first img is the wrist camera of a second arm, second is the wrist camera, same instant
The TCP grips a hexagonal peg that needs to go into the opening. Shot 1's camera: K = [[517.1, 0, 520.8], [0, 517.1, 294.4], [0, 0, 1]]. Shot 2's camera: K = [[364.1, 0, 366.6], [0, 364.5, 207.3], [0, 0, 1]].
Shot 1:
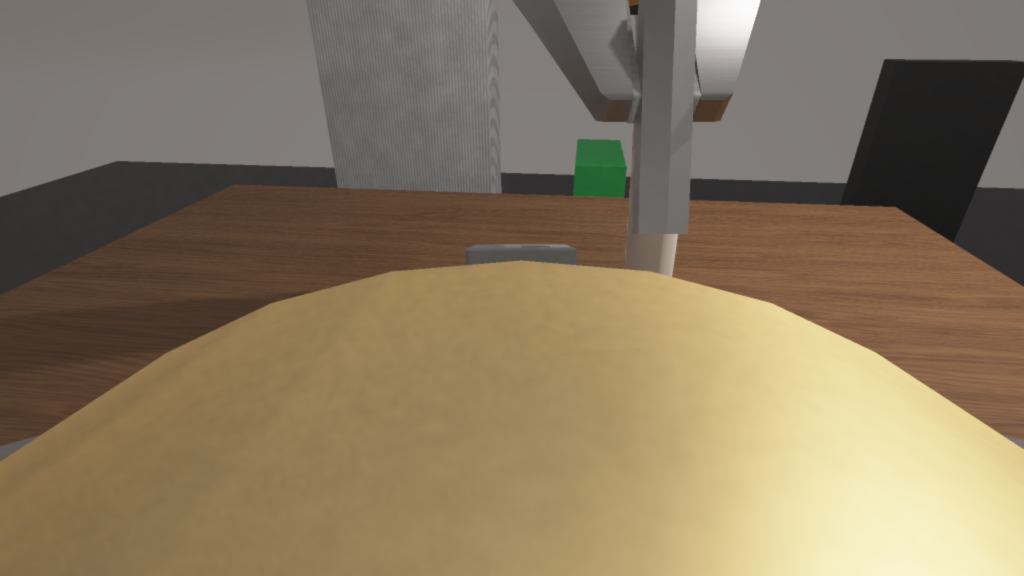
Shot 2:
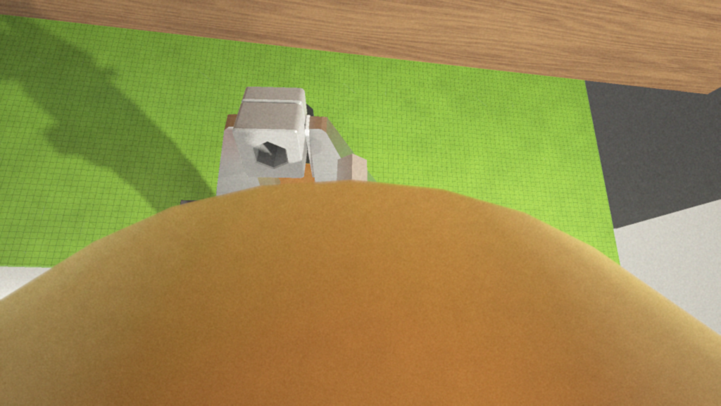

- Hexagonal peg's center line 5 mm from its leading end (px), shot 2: x=352, y=176
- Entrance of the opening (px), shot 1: x=521, y=246
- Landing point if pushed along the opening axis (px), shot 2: x=352, y=160
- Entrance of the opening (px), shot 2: x=270, y=155
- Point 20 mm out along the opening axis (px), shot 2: x=260, y=203
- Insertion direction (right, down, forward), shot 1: [0.00, 0.99, 0.13]
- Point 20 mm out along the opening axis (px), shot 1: x=521, y=143
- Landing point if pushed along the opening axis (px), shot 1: x=658, y=246

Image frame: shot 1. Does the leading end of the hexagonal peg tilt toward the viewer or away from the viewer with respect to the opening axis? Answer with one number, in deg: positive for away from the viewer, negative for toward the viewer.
0
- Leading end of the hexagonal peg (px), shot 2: x=352, y=165
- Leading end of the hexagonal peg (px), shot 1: x=659, y=233
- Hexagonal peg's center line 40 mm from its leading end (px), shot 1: x=666, y=19
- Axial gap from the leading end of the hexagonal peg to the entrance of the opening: 2.5 mm

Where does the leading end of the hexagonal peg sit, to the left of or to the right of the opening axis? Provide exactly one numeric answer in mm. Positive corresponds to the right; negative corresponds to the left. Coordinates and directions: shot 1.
27.2
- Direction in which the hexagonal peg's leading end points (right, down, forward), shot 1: [0.00, 0.99, 0.13]

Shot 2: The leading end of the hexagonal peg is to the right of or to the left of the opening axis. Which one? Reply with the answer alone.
Right
